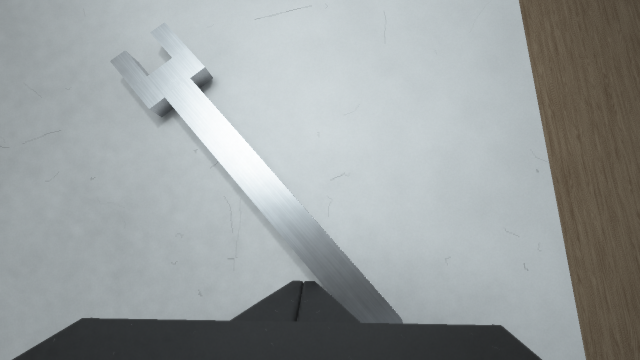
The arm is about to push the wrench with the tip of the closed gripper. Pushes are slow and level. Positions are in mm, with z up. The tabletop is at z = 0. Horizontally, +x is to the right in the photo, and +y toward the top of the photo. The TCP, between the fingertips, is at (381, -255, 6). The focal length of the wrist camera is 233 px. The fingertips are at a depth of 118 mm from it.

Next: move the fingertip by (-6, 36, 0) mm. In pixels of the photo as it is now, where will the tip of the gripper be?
(293, 218)

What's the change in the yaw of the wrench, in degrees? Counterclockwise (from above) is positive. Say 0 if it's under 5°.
9
